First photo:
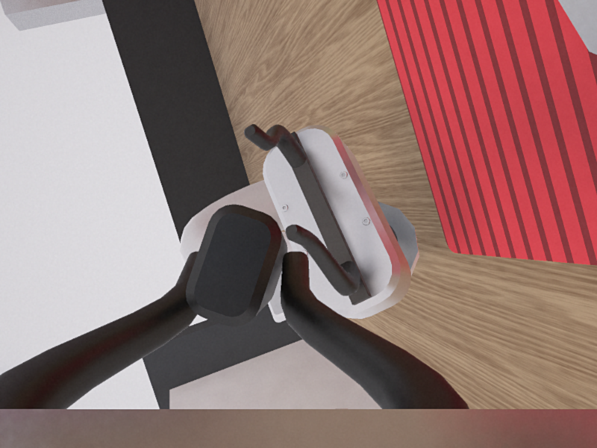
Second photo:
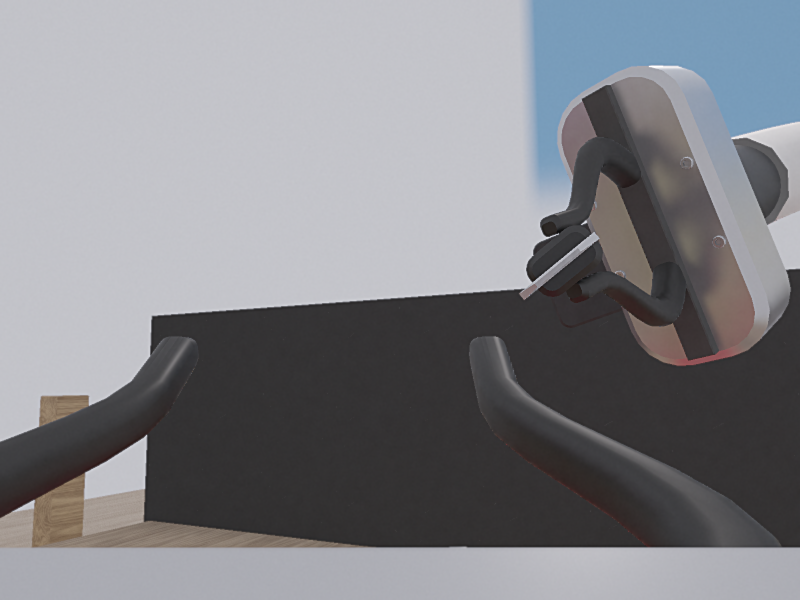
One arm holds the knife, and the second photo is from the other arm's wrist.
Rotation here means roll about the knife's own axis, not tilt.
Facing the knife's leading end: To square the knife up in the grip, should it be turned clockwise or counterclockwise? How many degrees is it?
Clockwise, 18°
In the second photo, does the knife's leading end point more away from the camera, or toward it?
Toward
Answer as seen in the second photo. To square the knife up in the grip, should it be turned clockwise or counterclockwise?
Clockwise
